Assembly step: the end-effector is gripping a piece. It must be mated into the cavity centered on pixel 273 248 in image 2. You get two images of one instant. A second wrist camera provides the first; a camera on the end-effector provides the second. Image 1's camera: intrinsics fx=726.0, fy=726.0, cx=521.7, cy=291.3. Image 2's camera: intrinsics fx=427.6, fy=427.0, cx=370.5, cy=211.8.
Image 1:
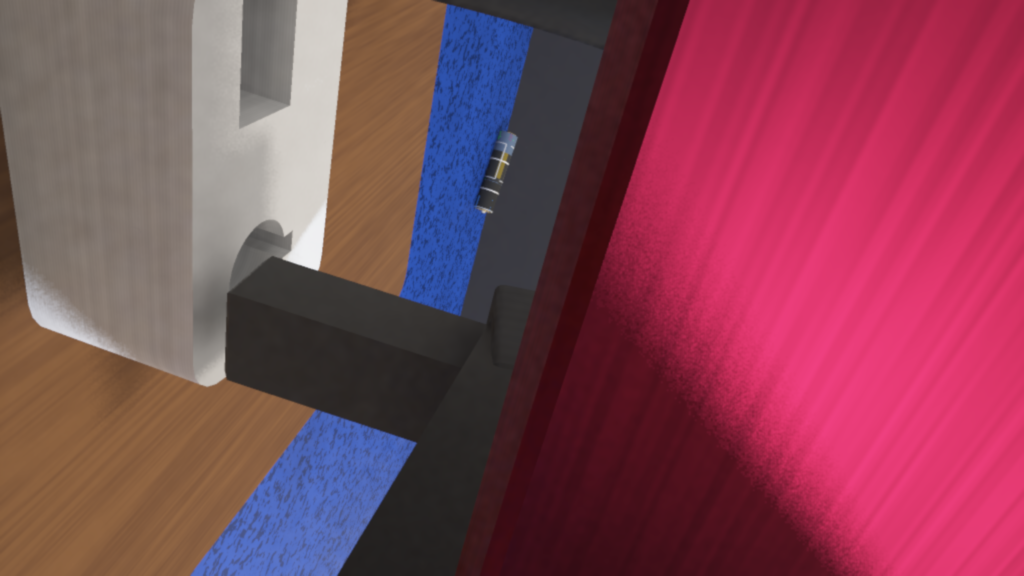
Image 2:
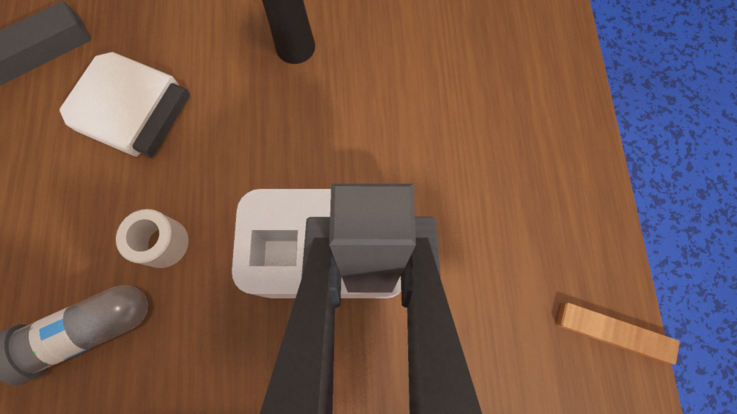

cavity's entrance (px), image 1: (269, 56)
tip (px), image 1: (244, 315)
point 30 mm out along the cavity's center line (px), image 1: (480, 123)
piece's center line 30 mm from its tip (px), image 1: (440, 379)
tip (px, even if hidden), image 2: (369, 275)
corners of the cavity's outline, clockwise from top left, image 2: (251, 230), (297, 230), (296, 266), (249, 266)
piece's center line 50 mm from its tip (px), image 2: (371, 243)
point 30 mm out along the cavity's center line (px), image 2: (251, 230)
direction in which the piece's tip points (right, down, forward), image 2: [-0.01, 0.29, 0.96]
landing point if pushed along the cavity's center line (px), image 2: (370, 277)
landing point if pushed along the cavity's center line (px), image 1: (218, 306)
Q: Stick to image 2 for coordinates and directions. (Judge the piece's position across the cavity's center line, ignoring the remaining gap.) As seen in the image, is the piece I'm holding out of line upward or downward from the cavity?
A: downward
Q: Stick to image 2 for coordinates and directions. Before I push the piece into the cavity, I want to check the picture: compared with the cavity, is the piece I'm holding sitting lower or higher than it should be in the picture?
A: lower
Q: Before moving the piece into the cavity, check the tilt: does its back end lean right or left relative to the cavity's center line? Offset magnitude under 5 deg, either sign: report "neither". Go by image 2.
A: neither
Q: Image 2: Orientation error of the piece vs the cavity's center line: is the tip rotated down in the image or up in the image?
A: down
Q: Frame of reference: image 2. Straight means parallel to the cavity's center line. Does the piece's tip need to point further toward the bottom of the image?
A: No
